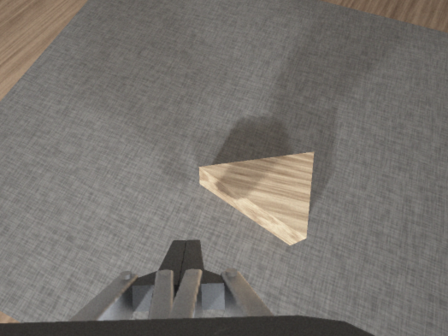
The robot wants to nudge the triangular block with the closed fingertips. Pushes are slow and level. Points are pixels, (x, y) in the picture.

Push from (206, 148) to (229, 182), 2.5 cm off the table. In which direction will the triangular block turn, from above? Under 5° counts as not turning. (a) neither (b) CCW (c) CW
b
